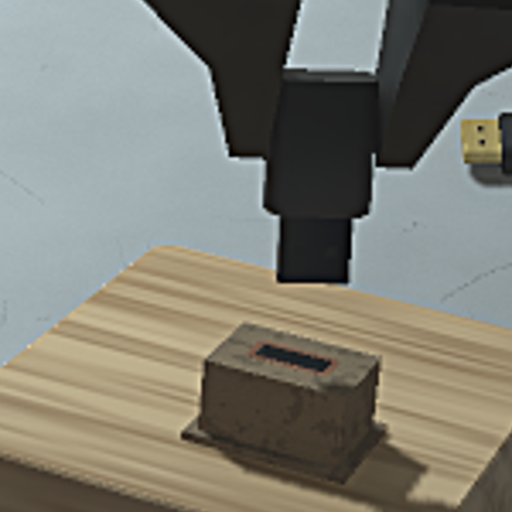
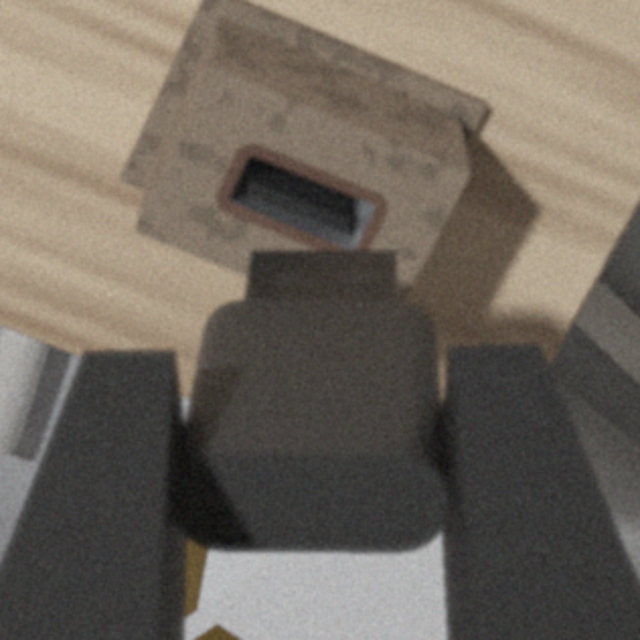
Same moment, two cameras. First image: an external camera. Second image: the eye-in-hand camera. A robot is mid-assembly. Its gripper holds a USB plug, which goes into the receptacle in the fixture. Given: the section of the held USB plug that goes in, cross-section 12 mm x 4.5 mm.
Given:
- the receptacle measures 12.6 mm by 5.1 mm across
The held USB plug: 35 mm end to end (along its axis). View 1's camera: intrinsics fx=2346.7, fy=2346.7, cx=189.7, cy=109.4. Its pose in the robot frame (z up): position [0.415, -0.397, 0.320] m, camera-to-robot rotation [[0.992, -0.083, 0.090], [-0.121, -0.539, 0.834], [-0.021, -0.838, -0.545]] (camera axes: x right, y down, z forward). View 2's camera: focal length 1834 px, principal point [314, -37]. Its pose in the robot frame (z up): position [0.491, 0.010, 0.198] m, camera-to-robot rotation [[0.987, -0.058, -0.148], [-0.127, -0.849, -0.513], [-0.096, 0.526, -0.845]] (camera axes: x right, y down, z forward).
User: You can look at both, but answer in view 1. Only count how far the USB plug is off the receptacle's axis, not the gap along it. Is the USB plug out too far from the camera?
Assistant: Yes
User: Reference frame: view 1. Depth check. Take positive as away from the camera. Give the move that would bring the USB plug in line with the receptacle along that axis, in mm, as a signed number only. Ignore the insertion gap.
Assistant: -0.8
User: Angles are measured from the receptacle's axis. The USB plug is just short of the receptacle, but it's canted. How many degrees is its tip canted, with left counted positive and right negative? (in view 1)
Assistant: -2°
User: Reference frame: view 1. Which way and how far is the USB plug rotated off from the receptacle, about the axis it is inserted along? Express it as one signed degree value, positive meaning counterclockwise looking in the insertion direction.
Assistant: +25°
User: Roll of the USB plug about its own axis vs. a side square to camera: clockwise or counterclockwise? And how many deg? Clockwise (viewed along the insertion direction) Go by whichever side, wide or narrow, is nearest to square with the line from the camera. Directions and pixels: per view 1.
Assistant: Counterclockwise, 6°
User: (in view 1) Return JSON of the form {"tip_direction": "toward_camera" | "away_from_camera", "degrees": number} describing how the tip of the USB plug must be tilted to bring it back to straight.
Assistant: {"tip_direction": "away_from_camera", "degrees": 4}
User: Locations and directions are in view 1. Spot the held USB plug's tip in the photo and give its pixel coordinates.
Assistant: [312, 279]
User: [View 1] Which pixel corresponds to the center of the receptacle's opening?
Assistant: [293, 358]
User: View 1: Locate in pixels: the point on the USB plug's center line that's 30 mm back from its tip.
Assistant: [322, 106]
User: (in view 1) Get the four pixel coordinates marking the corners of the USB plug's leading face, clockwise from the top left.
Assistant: [275, 273], [346, 276], [349, 285], [276, 283]
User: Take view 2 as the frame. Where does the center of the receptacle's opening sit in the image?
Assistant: [302, 203]
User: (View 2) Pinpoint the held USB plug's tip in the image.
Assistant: [323, 274]
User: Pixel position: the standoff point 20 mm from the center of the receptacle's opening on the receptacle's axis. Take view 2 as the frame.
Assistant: [302, 314]
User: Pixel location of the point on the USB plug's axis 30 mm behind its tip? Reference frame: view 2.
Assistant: [312, 462]
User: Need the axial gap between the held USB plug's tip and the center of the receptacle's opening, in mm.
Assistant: 14.4 mm
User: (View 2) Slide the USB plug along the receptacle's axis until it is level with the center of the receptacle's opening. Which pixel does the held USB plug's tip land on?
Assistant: [321, 197]
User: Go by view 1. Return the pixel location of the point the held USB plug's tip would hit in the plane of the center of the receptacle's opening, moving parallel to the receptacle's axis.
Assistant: [303, 357]
